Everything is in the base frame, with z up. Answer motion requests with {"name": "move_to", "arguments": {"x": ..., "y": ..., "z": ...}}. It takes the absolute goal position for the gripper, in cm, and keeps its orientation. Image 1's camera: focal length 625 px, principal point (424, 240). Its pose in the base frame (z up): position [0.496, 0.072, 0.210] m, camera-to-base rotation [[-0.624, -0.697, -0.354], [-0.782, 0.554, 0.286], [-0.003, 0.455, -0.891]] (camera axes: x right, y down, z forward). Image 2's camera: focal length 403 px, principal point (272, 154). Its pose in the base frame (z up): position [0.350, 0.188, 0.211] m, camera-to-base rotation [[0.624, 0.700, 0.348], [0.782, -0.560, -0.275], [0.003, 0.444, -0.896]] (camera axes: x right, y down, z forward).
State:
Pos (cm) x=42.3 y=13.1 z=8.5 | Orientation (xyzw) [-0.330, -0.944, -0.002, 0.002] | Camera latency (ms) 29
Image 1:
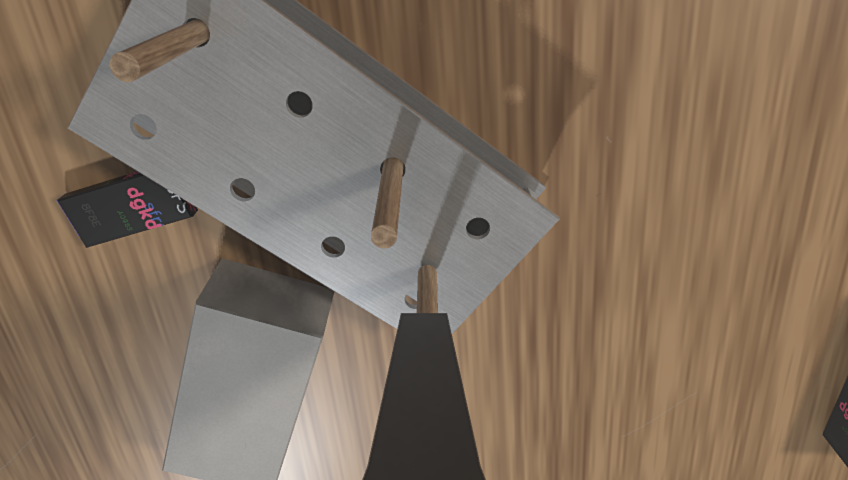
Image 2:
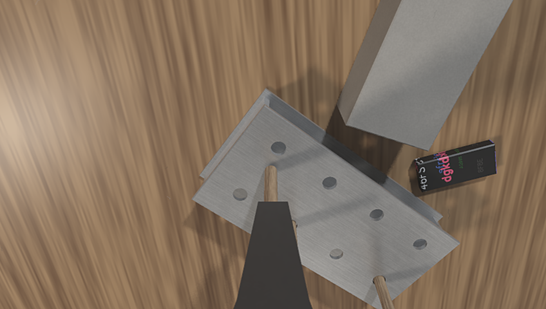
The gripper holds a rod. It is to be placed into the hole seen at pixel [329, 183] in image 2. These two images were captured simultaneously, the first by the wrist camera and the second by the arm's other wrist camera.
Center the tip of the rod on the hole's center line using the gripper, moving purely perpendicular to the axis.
{"name": "move_to", "arguments": {"x": 44.7, "y": 14.8, "z": 8.5}}
